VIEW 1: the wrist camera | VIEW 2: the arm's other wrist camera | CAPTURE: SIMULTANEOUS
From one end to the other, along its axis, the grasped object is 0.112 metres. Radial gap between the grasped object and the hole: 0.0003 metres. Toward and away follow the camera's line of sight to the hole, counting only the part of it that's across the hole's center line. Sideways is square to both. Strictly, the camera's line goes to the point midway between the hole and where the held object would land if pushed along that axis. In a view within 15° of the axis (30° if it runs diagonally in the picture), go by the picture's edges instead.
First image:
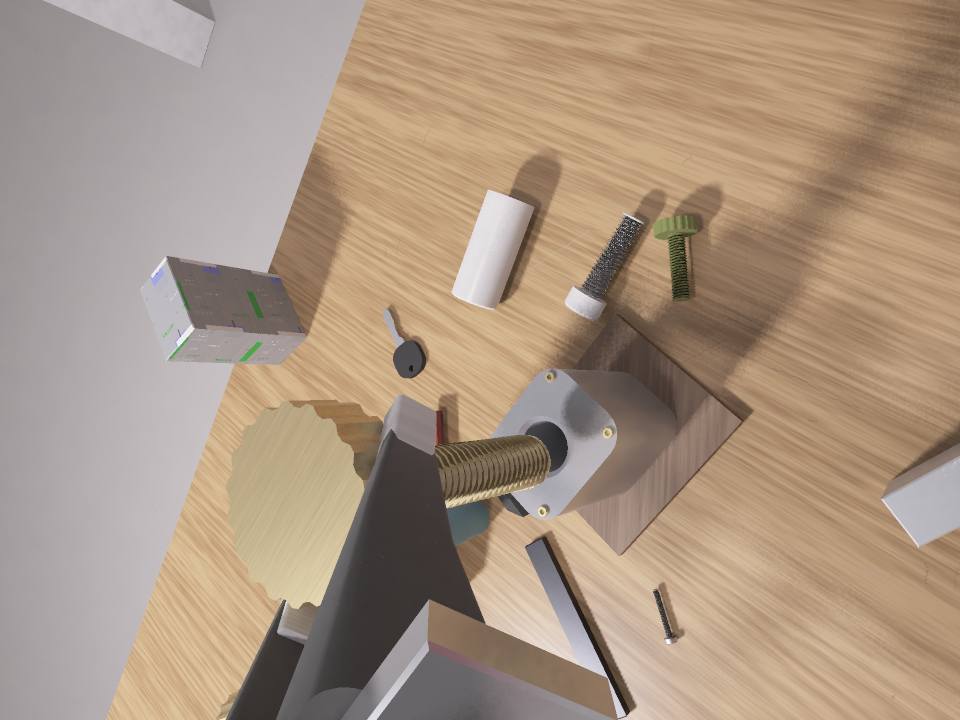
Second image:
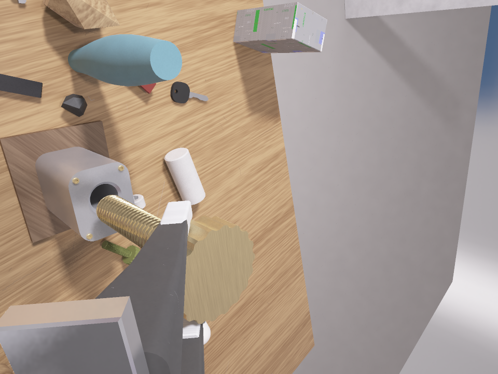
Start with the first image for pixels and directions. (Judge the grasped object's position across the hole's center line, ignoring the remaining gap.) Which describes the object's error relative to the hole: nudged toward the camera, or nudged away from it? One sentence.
It's nudged toward the camera.

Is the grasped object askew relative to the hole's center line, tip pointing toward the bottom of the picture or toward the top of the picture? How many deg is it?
0 degrees

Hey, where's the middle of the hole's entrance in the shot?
[542, 447]

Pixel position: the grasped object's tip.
[528, 460]

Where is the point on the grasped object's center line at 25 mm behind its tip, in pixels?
[491, 467]

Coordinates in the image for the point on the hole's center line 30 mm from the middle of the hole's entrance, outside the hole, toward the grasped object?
[502, 453]

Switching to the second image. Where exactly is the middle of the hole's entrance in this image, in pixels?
[105, 198]

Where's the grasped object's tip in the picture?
[110, 208]

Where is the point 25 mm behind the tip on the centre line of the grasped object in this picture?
[128, 219]

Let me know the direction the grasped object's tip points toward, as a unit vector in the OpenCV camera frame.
[-0.71, -0.24, 0.66]

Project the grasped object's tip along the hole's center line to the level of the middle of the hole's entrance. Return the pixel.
[98, 201]

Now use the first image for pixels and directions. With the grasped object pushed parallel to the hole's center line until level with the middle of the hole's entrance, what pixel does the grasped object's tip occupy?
[552, 456]
